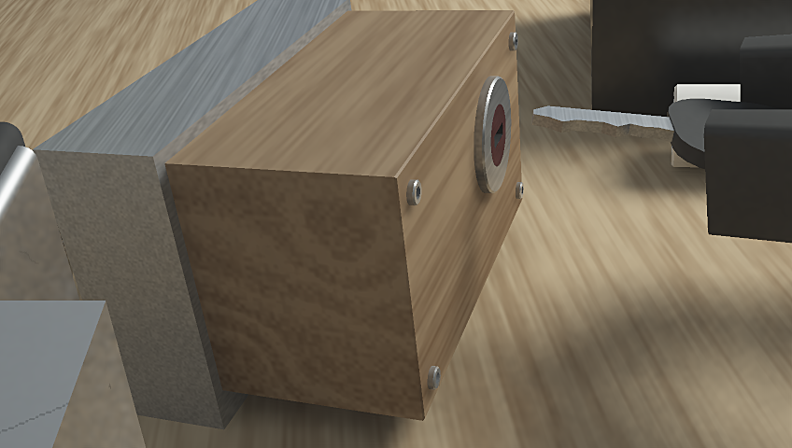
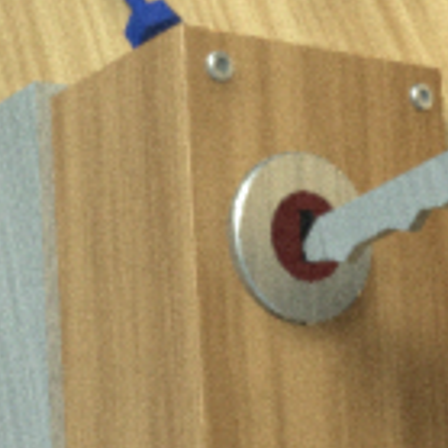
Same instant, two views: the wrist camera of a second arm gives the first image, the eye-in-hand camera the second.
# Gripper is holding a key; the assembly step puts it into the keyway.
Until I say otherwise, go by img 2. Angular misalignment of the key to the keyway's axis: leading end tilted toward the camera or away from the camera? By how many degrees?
toward, 12°

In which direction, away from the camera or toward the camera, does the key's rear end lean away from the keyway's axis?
away

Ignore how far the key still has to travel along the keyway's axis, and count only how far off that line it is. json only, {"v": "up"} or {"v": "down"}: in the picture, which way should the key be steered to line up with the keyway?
{"v": "up"}

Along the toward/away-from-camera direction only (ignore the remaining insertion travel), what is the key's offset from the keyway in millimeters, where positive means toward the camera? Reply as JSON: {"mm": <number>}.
{"mm": 6.6}

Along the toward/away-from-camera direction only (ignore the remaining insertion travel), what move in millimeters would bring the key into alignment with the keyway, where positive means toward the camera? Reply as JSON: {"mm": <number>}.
{"mm": -6.6}

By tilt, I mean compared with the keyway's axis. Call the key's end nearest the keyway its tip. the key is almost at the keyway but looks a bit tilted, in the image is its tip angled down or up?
its tip is angled down.

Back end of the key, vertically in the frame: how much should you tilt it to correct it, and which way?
11°, down
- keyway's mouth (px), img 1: (498, 135)
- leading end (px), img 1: (532, 117)
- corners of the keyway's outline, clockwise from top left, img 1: (502, 121), (502, 134), (494, 149), (493, 136)
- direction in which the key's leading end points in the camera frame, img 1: [-0.99, -0.10, 0.05]
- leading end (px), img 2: (311, 253)
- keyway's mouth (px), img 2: (308, 236)
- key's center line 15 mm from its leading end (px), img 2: (398, 210)
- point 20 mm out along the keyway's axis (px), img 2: (405, 213)
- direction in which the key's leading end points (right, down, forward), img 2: [-0.68, 0.31, 0.66]
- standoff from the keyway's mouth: 8.2 mm
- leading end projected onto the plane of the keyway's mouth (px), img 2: (275, 261)
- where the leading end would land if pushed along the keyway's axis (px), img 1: (492, 115)

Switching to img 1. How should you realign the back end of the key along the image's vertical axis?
Tilt it up

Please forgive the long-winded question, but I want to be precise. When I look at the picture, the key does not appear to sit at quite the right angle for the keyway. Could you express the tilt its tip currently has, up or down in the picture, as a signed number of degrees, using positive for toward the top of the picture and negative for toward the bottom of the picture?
+3°
